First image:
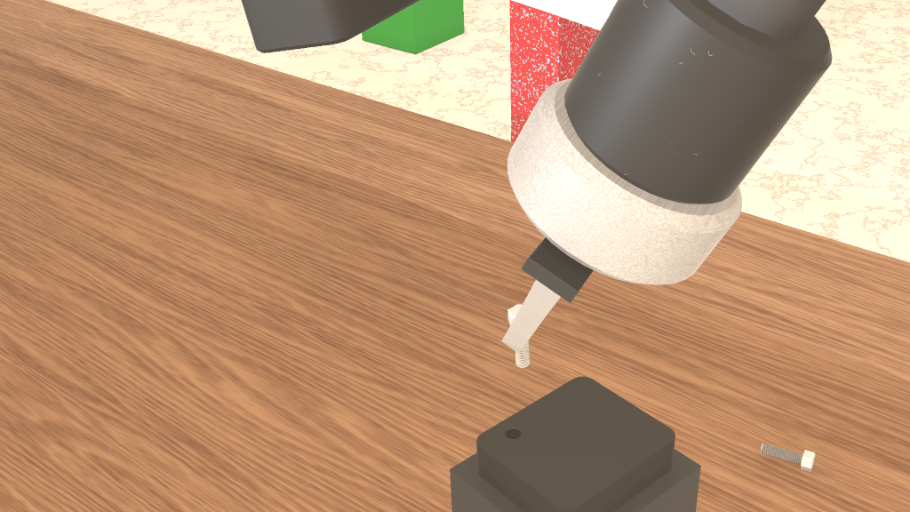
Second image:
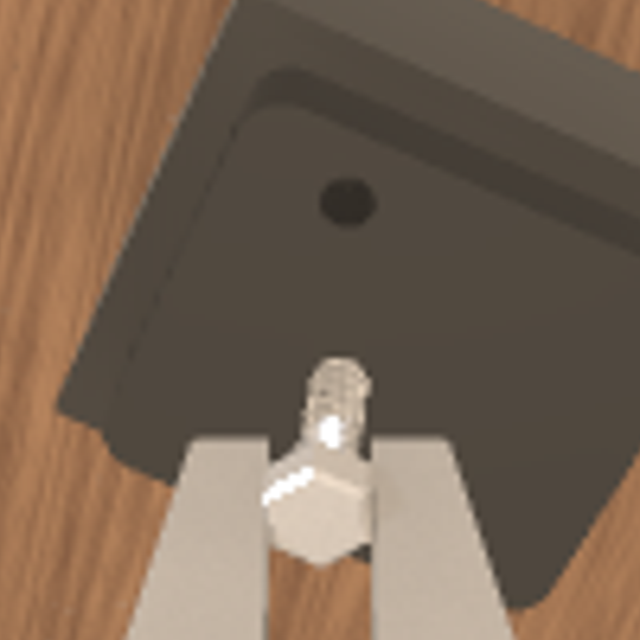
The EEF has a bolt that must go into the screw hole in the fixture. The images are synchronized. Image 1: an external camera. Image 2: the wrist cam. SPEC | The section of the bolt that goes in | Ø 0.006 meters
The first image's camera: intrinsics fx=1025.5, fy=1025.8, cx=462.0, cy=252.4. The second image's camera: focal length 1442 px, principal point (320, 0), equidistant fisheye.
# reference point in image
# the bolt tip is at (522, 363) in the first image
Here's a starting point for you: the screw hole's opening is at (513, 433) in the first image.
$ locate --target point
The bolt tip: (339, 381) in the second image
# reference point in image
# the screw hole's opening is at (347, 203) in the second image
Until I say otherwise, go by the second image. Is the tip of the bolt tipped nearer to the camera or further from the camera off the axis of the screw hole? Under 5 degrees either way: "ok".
ok
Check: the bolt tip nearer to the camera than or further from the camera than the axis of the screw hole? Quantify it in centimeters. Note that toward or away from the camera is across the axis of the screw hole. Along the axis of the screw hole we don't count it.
Further, 0.5 cm
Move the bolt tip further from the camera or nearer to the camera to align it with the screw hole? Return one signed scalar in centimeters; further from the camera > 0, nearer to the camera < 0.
-0.5
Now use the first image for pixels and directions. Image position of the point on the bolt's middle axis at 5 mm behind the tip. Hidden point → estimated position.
(522, 354)
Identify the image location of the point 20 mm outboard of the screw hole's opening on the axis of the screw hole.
(512, 397)
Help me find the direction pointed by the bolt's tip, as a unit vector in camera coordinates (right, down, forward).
[0.07, 0.83, 0.55]
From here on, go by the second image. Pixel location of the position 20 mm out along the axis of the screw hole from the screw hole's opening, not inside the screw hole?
(345, 264)
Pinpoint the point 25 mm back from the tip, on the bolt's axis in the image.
(318, 506)
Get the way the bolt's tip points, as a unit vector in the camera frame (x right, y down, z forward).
[0.09, -0.21, 0.97]
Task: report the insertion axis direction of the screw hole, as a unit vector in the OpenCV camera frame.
[0.03, -0.22, 0.97]
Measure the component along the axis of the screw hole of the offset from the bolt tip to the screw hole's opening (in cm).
4.0 cm
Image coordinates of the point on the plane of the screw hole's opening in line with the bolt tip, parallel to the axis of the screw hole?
(346, 237)
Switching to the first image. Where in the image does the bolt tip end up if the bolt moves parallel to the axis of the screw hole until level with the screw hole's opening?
(523, 436)
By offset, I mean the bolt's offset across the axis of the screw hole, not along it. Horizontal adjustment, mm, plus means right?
-4 mm
